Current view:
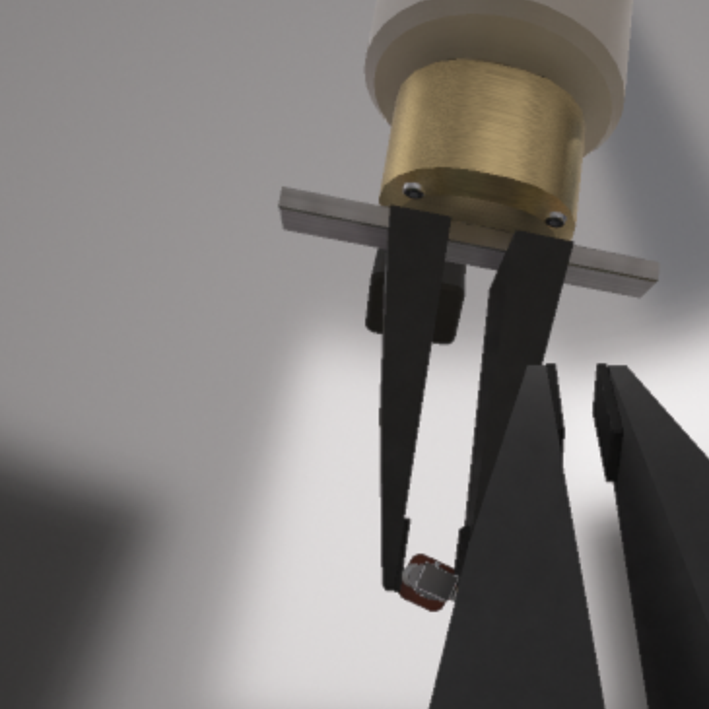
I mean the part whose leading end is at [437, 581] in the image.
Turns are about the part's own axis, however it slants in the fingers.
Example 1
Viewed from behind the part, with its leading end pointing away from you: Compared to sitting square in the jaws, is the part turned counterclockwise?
Yes
